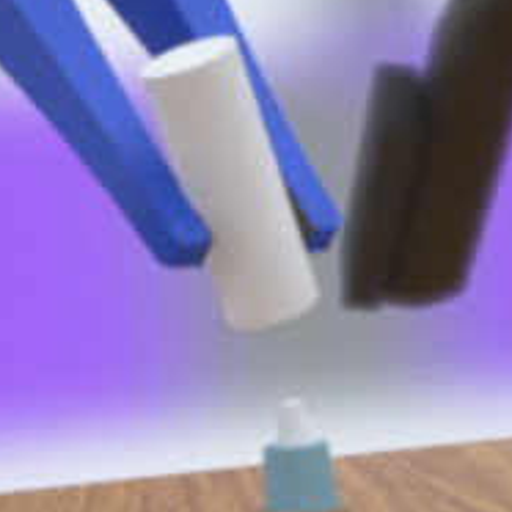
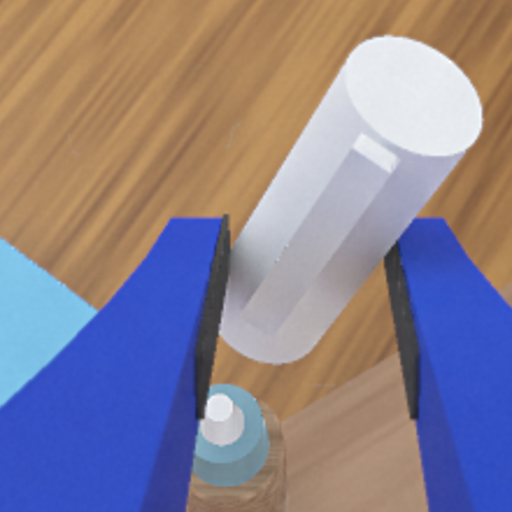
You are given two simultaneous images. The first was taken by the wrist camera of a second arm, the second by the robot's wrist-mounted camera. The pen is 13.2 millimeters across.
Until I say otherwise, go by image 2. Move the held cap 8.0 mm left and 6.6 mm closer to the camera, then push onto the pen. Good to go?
No. Swing the held cap's tail end 23.3 degrees left and 7.5 degrees closer to the camera, pivoting on its leading end. Then make that move, and guide it straight on.
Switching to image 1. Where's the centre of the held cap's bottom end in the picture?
(273, 307)
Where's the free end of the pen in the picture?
(290, 402)
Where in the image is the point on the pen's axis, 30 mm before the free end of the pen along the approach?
(272, 235)
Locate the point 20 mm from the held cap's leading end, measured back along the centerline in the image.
(237, 202)
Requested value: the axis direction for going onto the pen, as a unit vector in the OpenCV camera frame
[0.11, 0.99, 0.04]
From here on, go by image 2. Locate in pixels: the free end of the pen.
(219, 407)
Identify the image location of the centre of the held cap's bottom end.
(264, 310)
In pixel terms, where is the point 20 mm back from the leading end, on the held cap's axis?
(322, 227)
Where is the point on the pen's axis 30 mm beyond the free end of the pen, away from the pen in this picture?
(203, 334)
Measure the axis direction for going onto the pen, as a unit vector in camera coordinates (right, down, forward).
[0.00, 0.45, 0.89]
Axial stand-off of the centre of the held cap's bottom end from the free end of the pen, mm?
17.8 mm
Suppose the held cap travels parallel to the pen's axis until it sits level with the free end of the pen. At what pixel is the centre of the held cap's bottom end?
(268, 355)
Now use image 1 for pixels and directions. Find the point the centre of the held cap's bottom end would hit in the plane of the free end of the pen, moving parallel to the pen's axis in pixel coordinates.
(284, 409)
